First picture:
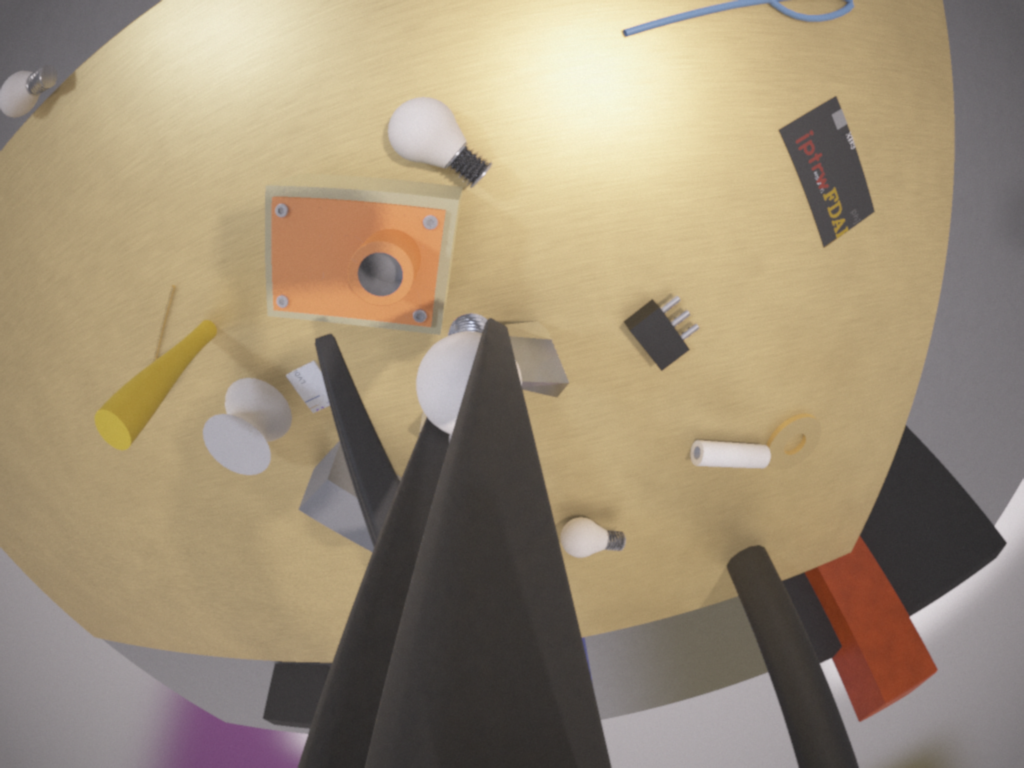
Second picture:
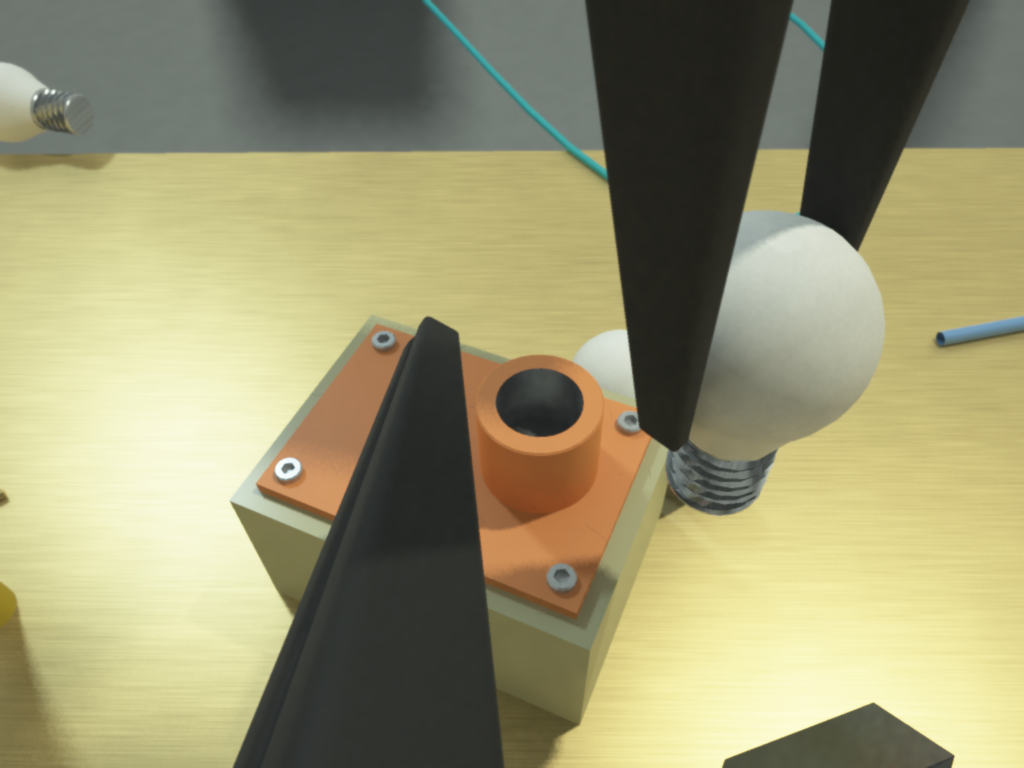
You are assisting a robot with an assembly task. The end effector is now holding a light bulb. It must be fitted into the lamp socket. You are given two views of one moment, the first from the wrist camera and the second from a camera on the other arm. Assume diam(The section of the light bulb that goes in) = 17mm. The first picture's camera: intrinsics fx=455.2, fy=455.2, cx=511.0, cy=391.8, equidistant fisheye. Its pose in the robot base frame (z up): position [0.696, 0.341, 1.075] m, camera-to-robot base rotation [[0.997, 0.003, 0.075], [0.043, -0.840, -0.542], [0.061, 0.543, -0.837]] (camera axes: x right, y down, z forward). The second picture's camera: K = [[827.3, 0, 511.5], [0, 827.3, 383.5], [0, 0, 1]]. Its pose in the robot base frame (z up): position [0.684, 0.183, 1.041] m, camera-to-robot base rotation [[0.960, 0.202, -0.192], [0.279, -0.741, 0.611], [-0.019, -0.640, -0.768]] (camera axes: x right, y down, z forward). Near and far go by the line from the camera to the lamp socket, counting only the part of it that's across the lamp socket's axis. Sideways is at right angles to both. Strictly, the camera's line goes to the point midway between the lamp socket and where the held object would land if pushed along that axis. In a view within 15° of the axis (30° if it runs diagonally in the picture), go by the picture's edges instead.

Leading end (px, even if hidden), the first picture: (470,332)
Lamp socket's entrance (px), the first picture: (380,274)
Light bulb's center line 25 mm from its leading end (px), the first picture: (469,365)
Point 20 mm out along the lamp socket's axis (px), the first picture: (368,292)
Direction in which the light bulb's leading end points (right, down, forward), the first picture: [-0.06, -0.54, 0.84]
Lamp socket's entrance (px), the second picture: (539,401)
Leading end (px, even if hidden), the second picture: (713,476)
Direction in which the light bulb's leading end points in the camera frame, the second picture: [0.02, 0.64, 0.77]
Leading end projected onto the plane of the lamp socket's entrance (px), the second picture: (700,517)
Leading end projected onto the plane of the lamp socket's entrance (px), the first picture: (471,317)

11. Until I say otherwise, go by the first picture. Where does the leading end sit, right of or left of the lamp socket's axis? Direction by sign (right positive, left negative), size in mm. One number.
39.8

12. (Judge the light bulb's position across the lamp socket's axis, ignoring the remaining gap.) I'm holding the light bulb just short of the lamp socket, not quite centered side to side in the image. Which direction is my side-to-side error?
Rightward.

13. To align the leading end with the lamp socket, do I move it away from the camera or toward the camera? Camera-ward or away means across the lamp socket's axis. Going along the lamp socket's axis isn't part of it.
Toward

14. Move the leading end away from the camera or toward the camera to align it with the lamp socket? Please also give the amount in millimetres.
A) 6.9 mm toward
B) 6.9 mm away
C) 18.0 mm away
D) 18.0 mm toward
A
